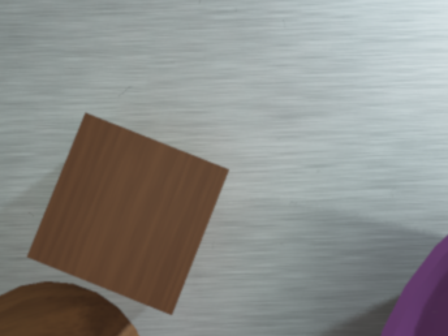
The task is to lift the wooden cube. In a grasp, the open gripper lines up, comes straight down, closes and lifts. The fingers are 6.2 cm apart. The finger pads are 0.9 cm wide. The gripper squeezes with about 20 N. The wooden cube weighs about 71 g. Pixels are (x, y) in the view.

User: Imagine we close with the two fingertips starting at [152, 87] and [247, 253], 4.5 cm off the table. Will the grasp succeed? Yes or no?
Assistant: No
